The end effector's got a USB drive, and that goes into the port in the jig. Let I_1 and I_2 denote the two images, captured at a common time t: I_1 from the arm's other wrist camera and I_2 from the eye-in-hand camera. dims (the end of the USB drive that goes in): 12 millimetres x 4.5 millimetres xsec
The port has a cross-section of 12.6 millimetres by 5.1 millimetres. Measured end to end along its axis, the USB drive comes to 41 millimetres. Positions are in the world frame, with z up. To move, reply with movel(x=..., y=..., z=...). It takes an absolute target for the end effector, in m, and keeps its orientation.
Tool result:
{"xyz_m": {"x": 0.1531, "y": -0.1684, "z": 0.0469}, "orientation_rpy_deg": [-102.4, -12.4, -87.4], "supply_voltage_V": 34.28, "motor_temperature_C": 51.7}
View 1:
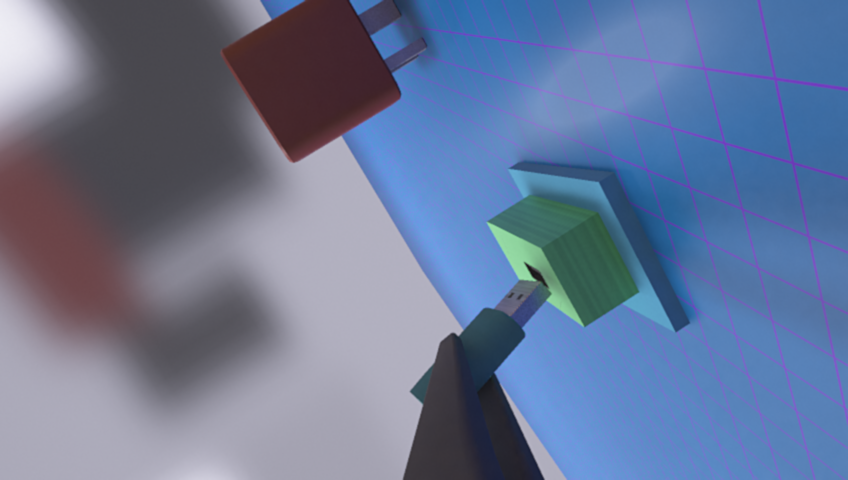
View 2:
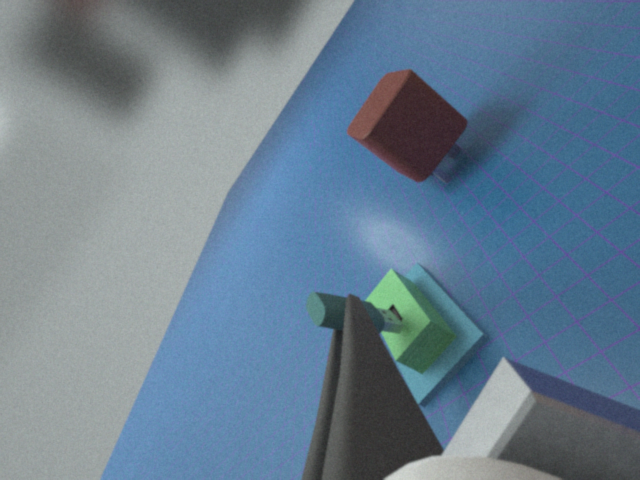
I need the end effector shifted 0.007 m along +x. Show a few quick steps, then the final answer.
Now at {"x": 0.1531, "y": -0.1684, "z": 0.0469}
Move by {"x": 0.0070, "y": 0.0000, "z": 0.0000}
x: 0.1531 + 0.0070 = 0.1601
y: -0.1684 + 0.0000 = -0.1684
z: 0.0469 + 0.0000 = 0.0469
=> movel(x=0.1601, y=-0.1684, z=0.0469)
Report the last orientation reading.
[-102.4, -12.4, -87.4]
